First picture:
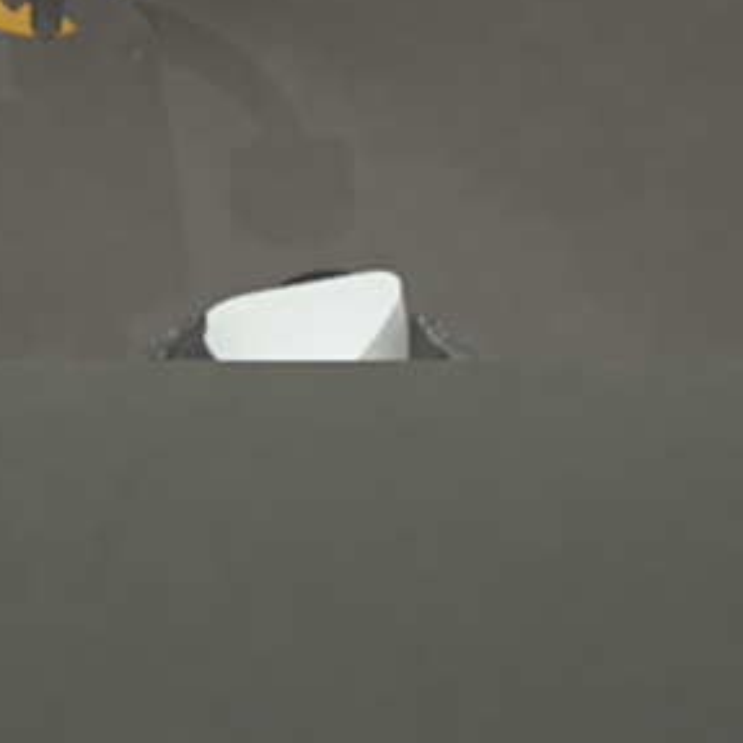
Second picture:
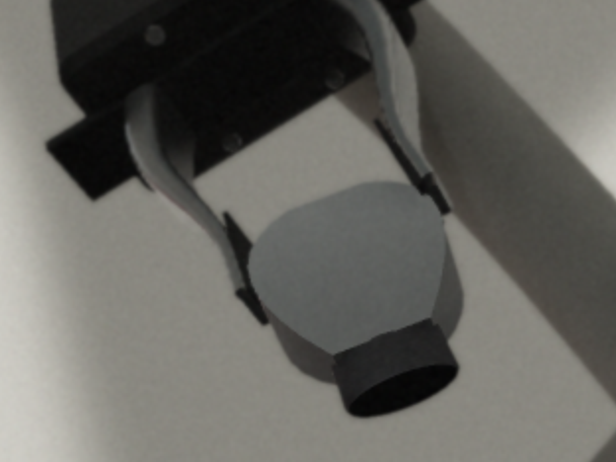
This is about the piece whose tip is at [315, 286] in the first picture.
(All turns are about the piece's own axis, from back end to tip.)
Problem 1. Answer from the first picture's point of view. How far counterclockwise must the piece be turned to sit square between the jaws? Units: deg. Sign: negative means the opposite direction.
-11.2
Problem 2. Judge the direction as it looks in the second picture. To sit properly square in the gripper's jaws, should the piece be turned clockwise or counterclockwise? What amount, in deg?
11.2 degrees counterclockwise
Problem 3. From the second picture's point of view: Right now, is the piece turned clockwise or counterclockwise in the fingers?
clockwise
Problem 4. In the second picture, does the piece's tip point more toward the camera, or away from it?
toward
